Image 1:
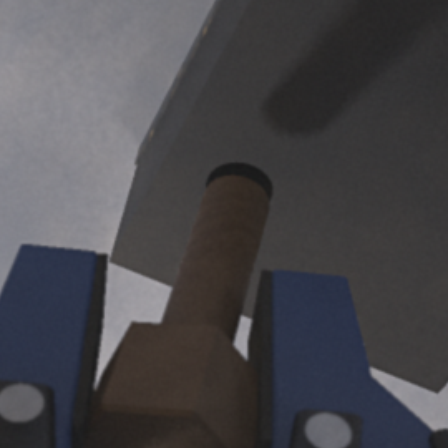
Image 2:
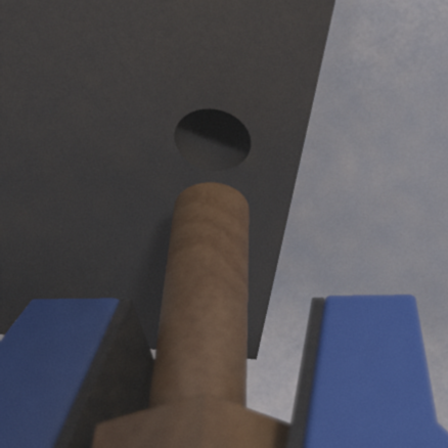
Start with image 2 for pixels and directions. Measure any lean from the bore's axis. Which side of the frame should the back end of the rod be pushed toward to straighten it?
Left

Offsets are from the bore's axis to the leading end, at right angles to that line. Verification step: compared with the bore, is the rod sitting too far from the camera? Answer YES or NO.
YES

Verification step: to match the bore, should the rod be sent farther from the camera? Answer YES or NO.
NO

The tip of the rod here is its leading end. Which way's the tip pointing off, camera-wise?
Toward the camera.

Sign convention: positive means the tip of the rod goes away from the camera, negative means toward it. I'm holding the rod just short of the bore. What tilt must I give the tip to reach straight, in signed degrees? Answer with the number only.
2

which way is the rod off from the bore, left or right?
right

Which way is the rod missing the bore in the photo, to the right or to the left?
It's missing it to the right.
